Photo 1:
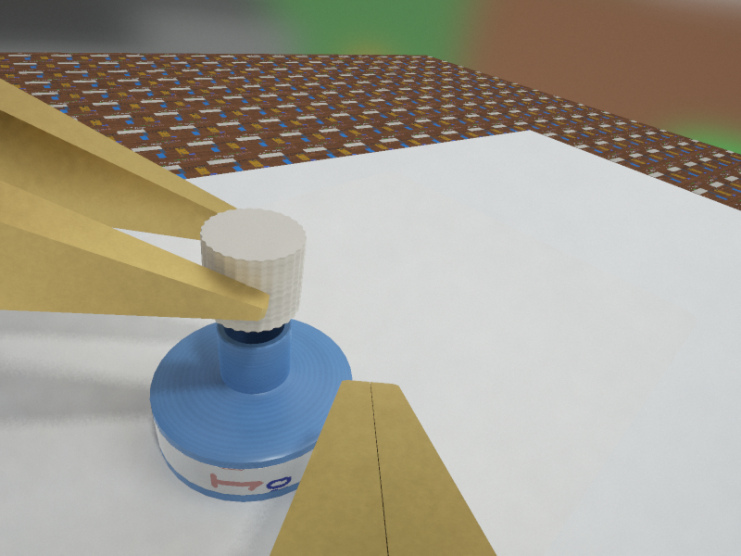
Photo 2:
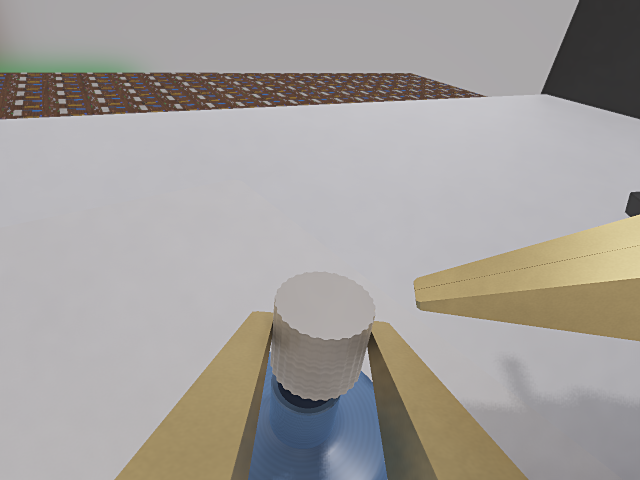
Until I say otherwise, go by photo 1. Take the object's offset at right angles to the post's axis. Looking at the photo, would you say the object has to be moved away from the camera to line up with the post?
Yes
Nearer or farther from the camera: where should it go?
farther
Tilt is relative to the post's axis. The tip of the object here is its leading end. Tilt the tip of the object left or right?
Right
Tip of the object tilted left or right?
Left
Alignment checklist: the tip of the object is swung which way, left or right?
left
